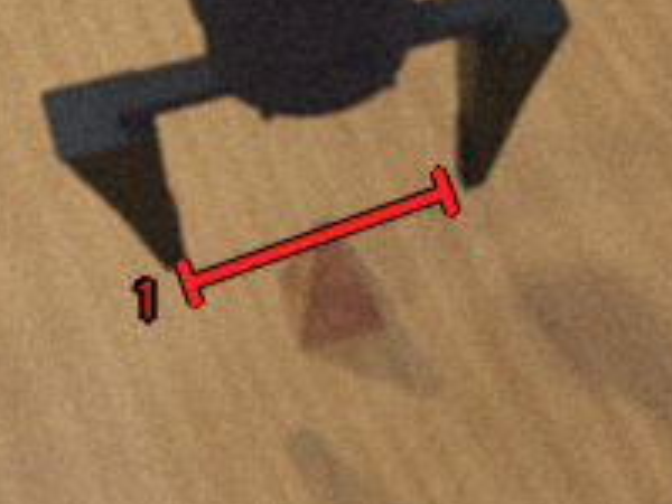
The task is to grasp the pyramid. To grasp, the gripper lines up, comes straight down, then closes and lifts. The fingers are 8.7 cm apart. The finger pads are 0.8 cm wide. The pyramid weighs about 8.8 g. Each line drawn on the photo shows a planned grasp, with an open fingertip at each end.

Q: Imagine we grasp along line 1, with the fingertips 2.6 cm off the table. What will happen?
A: It's held firmly, and lifts cleanly.
